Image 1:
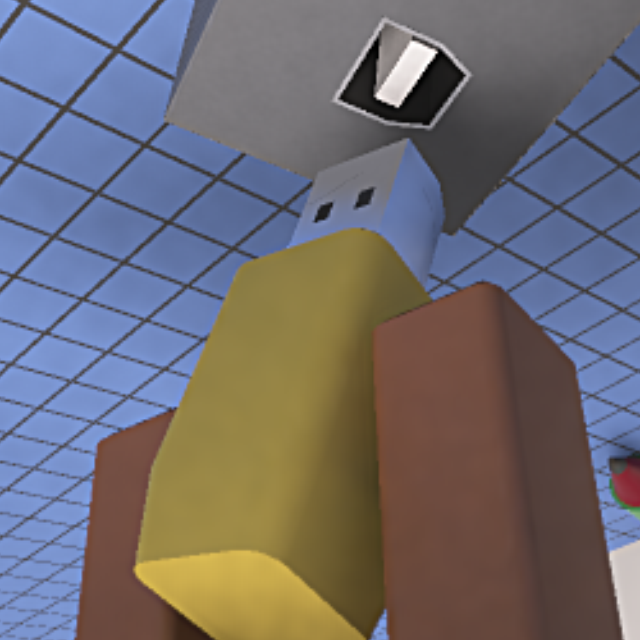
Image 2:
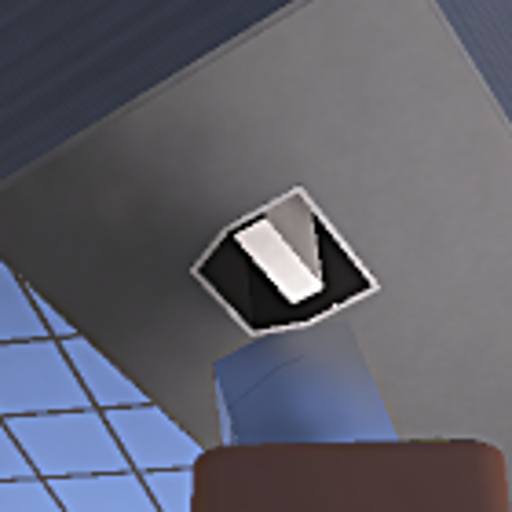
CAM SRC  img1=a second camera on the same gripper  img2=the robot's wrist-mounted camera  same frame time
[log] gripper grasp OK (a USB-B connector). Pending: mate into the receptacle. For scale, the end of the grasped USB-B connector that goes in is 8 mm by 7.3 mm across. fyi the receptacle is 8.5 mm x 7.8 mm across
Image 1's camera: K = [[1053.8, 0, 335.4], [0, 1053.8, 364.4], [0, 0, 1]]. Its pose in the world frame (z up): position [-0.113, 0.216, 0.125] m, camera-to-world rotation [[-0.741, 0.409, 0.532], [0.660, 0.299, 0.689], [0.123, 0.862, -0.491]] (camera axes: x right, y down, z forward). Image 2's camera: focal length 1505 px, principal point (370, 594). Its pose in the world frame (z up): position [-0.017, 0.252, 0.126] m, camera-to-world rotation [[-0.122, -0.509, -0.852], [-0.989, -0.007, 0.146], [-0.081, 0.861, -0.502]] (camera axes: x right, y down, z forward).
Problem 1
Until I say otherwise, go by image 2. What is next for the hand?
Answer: Swing the USB-B connector's tail end 8° left and 5° away from the camera, pivoting on its tip. Roll it 30° counterclockwise, as seen from its tail end. Shift the USB-B connector 0.06 cm right and 0.12 cm away from the camera. Then guide it straight in.
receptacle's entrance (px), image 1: (404, 81)
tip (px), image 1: (389, 189)
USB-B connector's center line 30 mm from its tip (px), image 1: (275, 533)
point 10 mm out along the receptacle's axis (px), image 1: (398, 170)
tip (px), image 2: (283, 389)
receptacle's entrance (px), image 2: (280, 271)
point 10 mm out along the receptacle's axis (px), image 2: (295, 393)
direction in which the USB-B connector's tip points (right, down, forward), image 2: [-0.26, -0.71, 0.66]
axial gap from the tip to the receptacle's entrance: 1.07 cm
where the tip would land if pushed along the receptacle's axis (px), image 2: (267, 257)
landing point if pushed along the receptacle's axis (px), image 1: (396, 93)
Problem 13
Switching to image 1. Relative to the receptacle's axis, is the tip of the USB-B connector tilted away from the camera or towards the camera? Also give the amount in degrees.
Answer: away, 3°
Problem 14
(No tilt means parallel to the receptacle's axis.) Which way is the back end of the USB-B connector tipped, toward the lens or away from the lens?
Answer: Toward the lens
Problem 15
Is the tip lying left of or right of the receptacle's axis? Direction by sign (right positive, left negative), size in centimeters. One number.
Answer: -0.05
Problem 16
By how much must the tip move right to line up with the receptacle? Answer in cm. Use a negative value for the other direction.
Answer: 0.05
